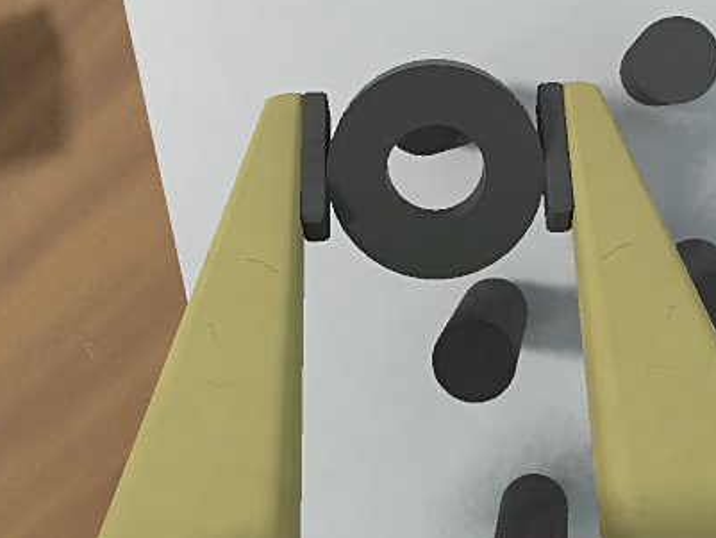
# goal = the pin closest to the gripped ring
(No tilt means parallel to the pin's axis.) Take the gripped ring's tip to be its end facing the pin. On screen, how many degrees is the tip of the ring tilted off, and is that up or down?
7.9°, up
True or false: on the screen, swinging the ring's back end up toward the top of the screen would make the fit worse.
False
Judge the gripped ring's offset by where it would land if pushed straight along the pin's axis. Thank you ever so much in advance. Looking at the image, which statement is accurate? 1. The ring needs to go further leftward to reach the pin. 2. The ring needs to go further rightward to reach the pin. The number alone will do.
1
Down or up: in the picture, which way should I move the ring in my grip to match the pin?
up
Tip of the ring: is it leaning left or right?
Left.
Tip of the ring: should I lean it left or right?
Right.
